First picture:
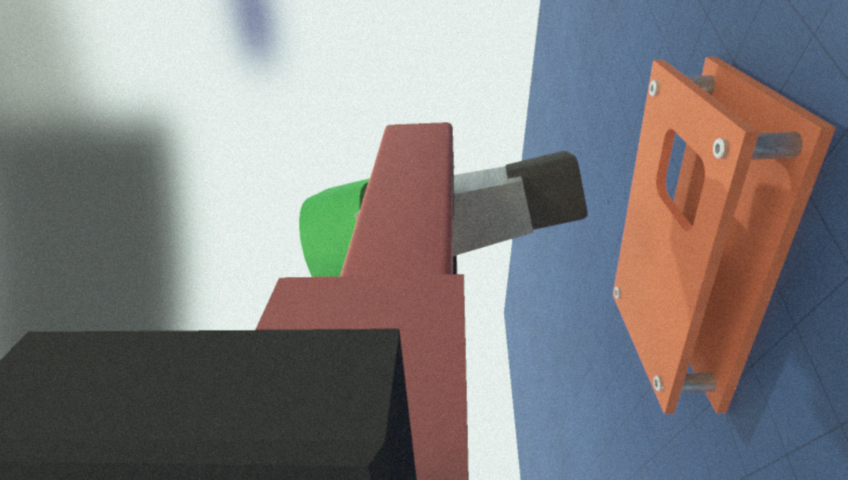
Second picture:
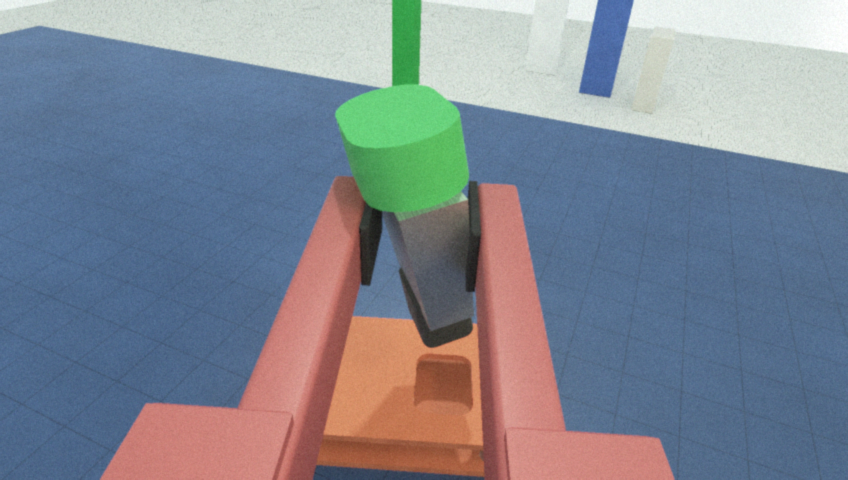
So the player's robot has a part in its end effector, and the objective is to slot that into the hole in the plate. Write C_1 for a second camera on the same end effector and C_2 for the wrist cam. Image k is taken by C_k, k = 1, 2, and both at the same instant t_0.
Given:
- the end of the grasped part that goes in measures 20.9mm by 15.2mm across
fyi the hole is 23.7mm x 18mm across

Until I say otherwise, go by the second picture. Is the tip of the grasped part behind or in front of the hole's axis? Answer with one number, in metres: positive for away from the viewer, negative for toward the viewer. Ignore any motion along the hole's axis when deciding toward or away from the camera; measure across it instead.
0.0046
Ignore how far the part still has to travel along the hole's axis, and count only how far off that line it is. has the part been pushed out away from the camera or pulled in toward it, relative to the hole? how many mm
pushed out away from the camera, 4.6 mm
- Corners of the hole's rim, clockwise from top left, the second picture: (417,352), (471,356), (473,416), (412,412)
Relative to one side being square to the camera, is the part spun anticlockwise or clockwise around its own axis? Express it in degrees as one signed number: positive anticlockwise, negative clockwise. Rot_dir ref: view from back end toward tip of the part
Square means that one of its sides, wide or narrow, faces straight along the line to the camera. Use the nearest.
9.7
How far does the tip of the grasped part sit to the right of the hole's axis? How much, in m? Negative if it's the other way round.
-0.0024
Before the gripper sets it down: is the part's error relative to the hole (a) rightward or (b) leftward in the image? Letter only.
b
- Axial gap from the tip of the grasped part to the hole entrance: 0.0220 m
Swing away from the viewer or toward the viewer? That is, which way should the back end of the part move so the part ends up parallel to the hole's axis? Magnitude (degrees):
0.6° toward
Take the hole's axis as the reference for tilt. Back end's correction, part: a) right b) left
a
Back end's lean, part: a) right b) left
b
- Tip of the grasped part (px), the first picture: (576,182)
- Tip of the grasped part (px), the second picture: (440,320)
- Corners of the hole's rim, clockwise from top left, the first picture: (667,123), (708,165), (689,238), (653,189)
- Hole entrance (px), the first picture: (678,178)
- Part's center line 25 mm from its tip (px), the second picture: (425,252)
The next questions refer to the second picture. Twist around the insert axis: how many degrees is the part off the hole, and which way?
19.8°, counterclockwise
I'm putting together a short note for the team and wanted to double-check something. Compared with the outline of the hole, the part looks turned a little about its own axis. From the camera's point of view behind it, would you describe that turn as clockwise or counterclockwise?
Counterclockwise
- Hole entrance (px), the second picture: (443,382)
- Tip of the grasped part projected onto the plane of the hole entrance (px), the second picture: (436,370)
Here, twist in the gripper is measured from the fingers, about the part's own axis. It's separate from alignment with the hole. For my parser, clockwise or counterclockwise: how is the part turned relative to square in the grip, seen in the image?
counterclockwise
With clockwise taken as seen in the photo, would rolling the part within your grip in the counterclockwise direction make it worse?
Yes
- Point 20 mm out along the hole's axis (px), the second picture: (447,337)
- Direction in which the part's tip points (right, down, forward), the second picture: [0.19, 0.82, 0.54]
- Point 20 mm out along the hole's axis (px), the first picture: (590,182)
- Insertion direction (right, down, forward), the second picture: [-0.03, 0.82, 0.58]
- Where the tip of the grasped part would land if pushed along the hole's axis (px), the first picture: (668,178)
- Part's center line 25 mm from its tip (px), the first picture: (477,205)
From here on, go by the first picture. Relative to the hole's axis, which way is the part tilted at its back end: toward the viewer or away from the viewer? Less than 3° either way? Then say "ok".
Away
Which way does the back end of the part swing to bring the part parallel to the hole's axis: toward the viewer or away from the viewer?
Toward
